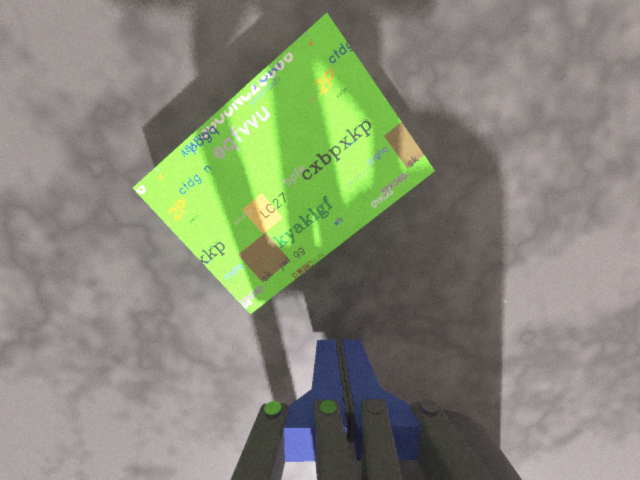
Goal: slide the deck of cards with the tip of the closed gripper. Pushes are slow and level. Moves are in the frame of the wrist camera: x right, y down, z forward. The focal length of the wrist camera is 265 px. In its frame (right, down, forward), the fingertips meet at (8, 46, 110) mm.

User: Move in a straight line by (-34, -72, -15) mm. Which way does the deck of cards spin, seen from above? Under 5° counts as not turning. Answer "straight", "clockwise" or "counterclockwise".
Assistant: clockwise
